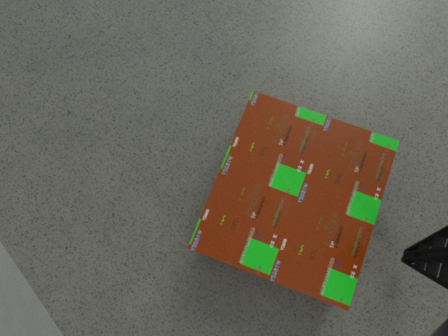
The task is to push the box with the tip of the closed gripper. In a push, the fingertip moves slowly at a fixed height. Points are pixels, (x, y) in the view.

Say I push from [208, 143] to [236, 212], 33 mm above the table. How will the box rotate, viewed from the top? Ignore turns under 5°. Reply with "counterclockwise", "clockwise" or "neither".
counterclockwise
